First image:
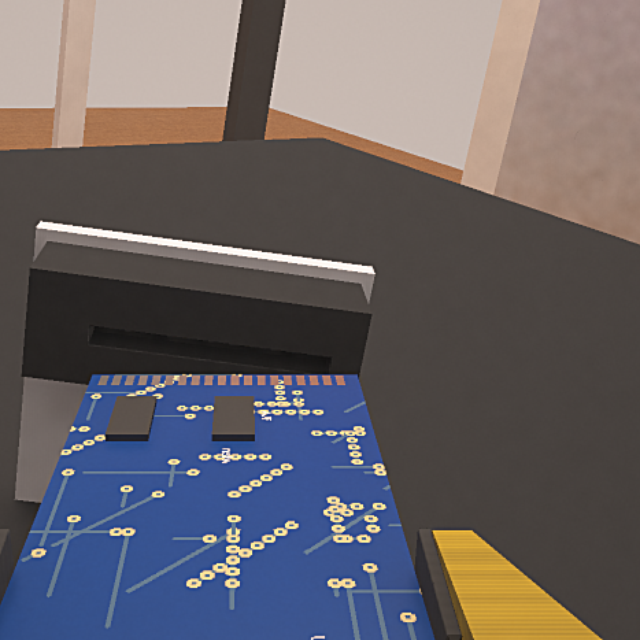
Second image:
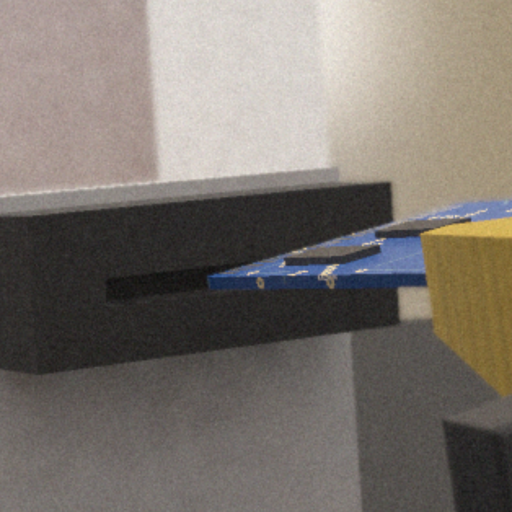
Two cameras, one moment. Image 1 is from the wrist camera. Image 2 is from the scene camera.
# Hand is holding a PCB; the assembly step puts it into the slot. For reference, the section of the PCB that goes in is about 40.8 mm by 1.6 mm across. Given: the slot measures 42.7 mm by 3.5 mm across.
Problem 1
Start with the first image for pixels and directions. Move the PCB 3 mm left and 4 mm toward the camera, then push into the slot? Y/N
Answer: No. That move goes the wrong way. Swing the PCB's back end 3 degrees away from the camera, pivoting on its leading end. Turn it 8 degrees clockwise, as seen from its back end. Move the PCB 3 mm left and 4 mm away from the camera. Then guide it straight in.
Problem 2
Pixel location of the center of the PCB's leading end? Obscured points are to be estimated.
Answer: (225, 379)
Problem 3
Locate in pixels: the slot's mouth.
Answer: (210, 351)
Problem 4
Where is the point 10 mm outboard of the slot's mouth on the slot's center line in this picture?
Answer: (208, 376)
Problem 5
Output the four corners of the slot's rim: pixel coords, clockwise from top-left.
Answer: (90, 326), (331, 358), (327, 375), (88, 344)
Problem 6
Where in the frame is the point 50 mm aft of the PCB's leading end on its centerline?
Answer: (214, 580)
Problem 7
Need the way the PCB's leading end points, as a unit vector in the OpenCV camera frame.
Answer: [0.00, -0.27, 0.96]
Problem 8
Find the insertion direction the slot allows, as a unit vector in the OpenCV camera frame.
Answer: [-0.01, -0.31, 0.95]
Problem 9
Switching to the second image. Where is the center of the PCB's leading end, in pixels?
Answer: (337, 244)
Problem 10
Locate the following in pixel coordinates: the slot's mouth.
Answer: (240, 276)
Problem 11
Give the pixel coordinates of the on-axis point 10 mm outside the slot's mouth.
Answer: (283, 279)
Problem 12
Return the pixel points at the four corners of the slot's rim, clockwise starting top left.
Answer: (106, 279), (364, 249), (366, 274), (107, 305)
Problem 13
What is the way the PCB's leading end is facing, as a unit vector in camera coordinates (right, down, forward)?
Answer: [-0.45, 0.04, 0.89]
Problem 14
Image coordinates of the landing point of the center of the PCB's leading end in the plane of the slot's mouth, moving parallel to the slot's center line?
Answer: (252, 242)
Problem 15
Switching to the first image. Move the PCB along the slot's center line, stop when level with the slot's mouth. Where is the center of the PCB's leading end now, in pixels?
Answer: (226, 329)
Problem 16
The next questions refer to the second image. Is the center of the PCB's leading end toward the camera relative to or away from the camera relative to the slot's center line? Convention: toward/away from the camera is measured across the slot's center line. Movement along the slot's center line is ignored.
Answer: Away
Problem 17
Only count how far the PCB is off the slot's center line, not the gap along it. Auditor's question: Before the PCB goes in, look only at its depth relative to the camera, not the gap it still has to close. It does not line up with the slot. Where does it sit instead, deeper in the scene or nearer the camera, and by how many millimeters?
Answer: Deeper in the scene, 2 mm
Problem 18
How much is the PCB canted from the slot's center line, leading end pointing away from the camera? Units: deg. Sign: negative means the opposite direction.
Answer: 1
